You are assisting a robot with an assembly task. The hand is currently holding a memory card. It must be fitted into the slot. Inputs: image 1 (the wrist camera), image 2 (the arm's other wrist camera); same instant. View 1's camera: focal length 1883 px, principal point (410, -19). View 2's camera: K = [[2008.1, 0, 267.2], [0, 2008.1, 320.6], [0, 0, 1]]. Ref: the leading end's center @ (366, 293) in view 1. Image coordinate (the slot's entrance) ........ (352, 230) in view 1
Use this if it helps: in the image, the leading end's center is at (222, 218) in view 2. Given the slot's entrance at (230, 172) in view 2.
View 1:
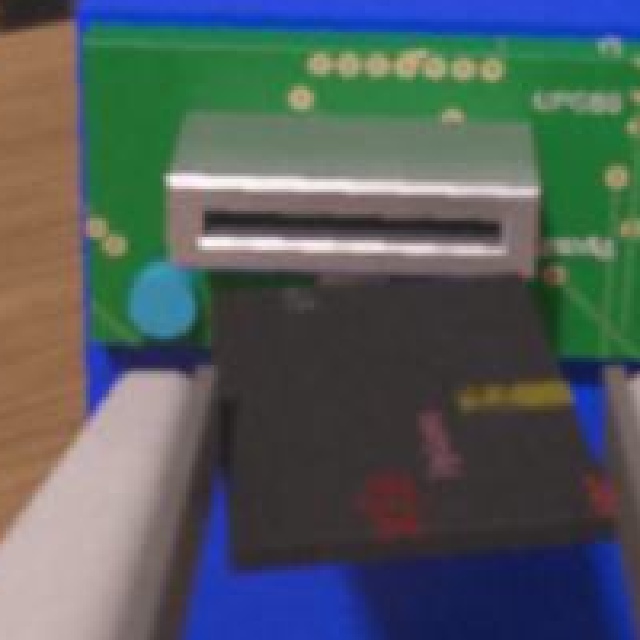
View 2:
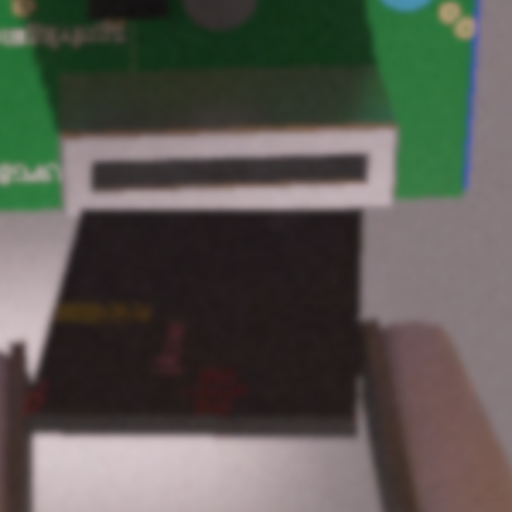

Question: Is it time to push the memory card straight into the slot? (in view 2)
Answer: Not yet. Tilt the memory card's rear end 8.2° to the right, pivoting on its leading end. Shift the memory card 1.3 mm to the right and 0.6 mm further from the camera. Then guide it straight in.
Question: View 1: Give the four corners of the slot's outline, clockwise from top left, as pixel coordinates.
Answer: (201, 210), (504, 220), (502, 250), (201, 241)
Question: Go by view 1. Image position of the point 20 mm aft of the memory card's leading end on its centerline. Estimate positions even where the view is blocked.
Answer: (400, 436)
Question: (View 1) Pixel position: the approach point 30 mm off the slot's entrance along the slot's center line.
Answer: (337, 437)
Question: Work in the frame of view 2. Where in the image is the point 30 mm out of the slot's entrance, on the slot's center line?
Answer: (258, 343)
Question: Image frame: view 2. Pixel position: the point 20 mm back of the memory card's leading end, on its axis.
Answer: (203, 339)
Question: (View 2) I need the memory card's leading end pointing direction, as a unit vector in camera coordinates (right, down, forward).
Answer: [0.05, -0.51, 0.86]
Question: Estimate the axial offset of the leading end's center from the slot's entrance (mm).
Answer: 9.6
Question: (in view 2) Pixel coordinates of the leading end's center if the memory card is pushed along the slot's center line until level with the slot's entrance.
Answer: (214, 169)
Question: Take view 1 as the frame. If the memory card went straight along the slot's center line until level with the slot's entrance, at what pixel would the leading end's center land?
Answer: (369, 235)
